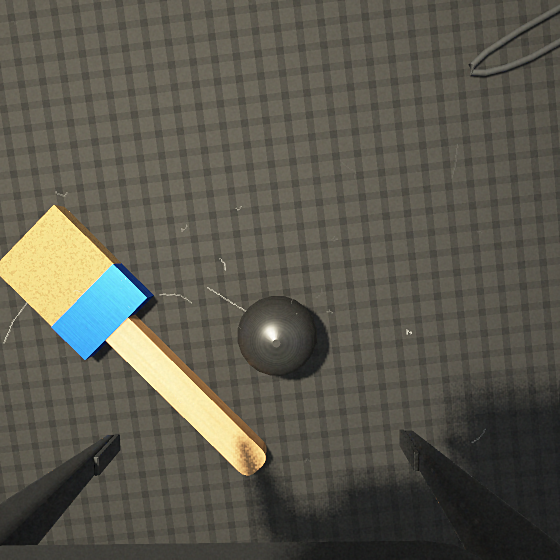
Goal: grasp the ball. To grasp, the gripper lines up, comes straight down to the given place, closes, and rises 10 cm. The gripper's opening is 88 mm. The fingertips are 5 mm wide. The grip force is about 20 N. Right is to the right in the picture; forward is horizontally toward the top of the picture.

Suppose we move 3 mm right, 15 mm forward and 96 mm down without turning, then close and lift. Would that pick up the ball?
Yes.
